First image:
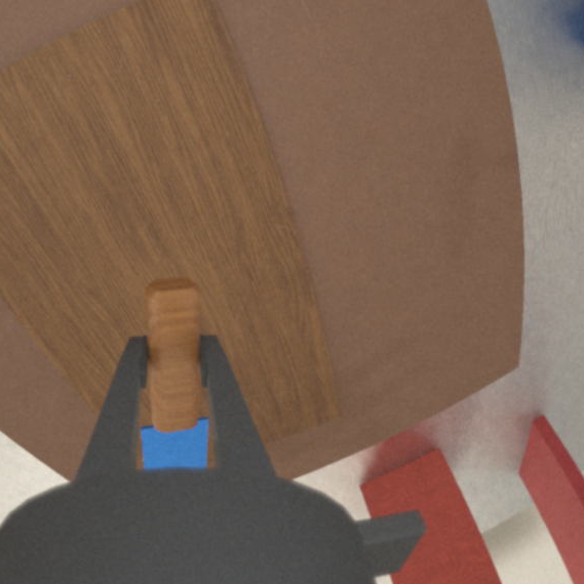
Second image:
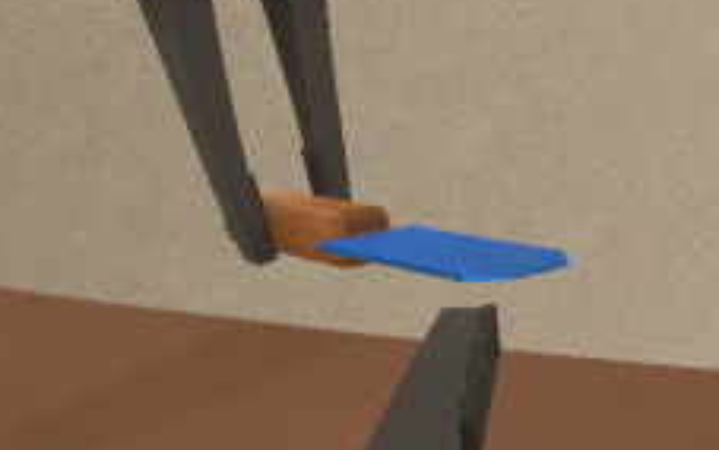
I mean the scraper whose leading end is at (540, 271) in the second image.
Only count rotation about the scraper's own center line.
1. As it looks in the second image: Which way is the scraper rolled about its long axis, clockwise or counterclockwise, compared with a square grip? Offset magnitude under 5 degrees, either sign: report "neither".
Clockwise
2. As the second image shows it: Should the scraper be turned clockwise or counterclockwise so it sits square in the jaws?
Counterclockwise
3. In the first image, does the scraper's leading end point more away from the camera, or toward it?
Away
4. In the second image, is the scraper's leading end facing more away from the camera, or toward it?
Toward
